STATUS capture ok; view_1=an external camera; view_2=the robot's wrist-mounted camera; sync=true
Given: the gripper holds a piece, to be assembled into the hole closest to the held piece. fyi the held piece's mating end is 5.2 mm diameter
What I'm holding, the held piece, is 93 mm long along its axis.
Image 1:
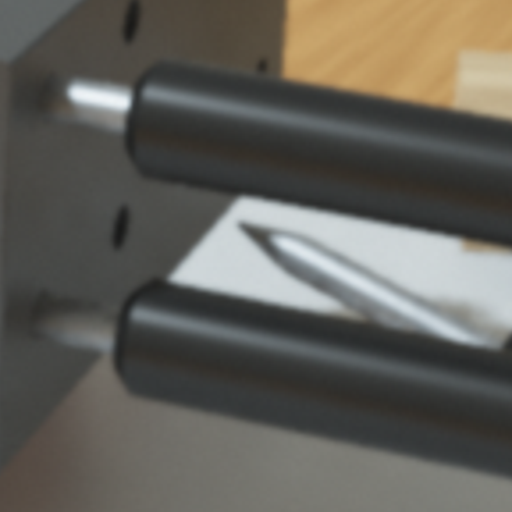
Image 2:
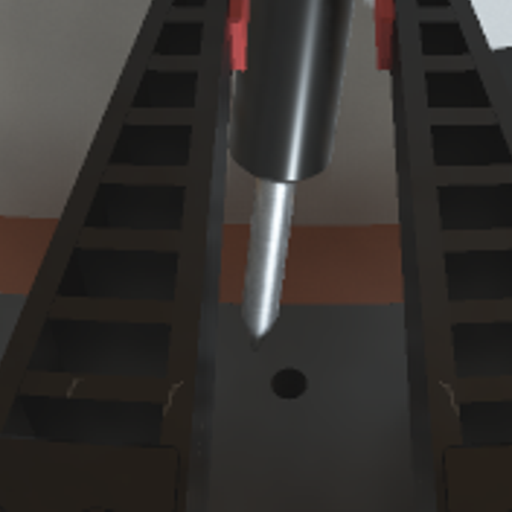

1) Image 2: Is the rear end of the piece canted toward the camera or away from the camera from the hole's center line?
away
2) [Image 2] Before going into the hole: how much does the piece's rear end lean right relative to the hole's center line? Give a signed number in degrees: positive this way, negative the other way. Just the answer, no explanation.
+8
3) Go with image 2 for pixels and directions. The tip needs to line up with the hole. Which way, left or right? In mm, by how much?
right, 4.8 mm
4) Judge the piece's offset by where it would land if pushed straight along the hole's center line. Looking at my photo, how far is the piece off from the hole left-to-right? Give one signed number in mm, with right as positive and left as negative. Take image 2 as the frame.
-4.8 mm
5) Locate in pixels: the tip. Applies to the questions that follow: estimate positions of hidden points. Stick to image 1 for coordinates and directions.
(237, 222)
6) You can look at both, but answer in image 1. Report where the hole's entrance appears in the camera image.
(121, 227)
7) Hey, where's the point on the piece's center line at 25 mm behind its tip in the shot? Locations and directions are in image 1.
(426, 325)
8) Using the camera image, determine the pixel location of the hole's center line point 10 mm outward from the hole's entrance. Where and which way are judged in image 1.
(202, 243)
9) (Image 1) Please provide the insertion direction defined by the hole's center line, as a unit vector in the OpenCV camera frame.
[-0.90, -0.17, 0.40]
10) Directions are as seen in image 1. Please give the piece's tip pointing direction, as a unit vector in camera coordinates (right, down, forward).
[-0.81, -0.44, 0.38]
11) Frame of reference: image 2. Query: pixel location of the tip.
(254, 350)
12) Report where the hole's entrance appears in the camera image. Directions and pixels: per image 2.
(289, 383)
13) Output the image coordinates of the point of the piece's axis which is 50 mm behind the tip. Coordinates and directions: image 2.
(291, 58)
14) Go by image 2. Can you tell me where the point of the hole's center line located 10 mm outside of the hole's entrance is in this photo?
(288, 351)
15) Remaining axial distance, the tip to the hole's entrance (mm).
12.6 mm
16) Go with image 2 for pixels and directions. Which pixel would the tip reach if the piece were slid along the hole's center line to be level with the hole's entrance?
(257, 390)
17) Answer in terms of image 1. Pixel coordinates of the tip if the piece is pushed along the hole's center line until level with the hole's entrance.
(135, 202)
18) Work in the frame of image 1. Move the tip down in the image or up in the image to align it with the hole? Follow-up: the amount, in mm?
down, 3.2 mm
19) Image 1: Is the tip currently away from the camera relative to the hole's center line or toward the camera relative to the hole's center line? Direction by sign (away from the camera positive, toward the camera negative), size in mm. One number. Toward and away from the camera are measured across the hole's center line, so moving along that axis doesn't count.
+3.7
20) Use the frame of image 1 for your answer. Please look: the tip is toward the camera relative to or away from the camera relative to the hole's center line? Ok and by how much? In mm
away, 3.7 mm
